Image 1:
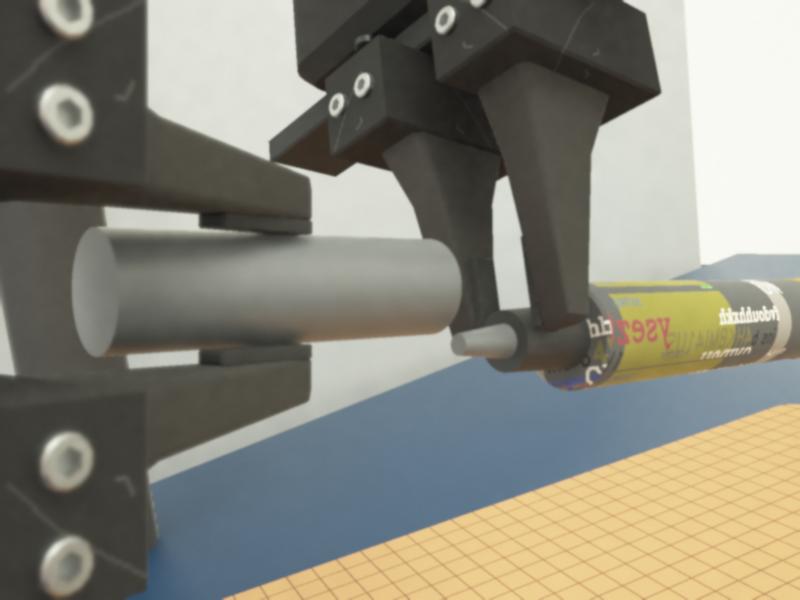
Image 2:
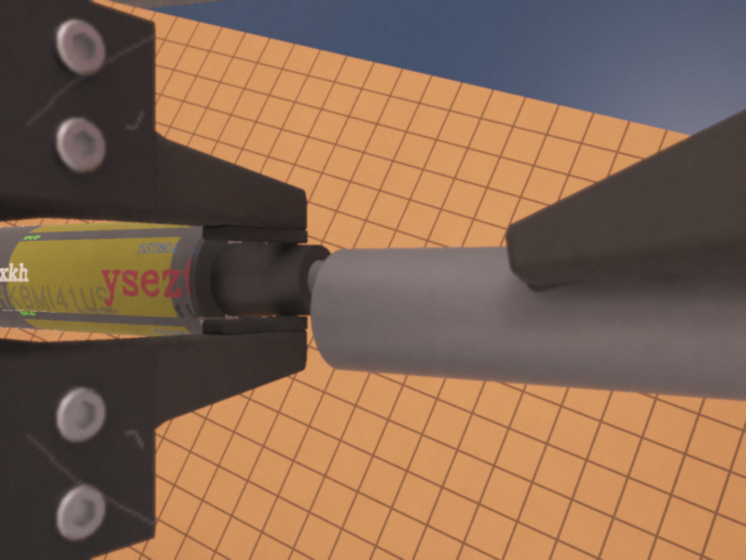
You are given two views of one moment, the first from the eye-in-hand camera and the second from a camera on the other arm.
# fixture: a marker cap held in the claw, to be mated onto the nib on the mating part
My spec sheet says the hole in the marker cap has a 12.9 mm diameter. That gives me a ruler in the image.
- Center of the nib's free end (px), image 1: (458, 344)
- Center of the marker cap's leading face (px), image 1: (429, 286)
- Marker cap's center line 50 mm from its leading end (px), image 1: (124, 291)
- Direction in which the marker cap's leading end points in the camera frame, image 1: [0.76, -0.02, 0.65]
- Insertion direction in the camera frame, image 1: [0.76, -0.02, 0.65]
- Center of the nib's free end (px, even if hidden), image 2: (381, 280)
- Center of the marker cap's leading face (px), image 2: (343, 309)
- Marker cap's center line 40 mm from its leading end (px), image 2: (680, 319)
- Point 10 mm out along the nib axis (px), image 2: (447, 281)
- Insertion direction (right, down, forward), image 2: [-0.87, -0.01, 0.49]
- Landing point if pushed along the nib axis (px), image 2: (342, 309)
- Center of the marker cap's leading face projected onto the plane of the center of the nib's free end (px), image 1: (430, 286)
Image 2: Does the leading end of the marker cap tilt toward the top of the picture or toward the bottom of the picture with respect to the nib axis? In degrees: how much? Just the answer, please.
0°
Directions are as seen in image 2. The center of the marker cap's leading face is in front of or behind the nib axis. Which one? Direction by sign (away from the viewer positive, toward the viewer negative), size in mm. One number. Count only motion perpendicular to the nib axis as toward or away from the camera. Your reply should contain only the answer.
-10
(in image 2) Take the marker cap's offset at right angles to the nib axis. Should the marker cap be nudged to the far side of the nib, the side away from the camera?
Yes
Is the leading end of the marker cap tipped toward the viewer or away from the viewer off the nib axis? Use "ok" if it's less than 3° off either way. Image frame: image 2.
ok
